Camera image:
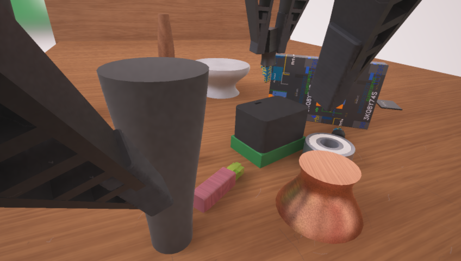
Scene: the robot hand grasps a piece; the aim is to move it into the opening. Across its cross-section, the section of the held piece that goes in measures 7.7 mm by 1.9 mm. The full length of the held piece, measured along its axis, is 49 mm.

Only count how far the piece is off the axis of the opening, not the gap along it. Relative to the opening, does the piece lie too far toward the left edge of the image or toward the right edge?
It lies too far toward the right edge.

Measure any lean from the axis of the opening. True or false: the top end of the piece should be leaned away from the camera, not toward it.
True

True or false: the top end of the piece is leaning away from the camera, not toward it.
False

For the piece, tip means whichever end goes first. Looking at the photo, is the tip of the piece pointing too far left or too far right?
It's pointing too far right.

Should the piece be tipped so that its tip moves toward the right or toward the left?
Its tip should move toward the left.
